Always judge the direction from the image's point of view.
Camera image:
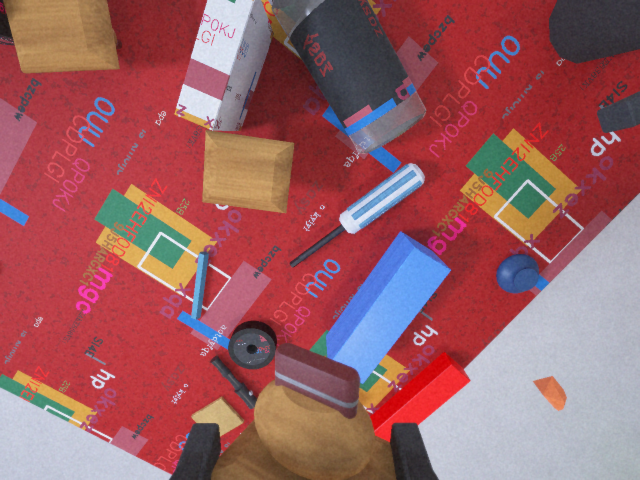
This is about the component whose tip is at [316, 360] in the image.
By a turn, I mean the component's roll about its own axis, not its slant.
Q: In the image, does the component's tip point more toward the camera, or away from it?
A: toward
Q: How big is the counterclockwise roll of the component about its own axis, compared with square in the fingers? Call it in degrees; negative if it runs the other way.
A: -30
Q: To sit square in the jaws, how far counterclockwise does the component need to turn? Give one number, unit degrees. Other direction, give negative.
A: 30
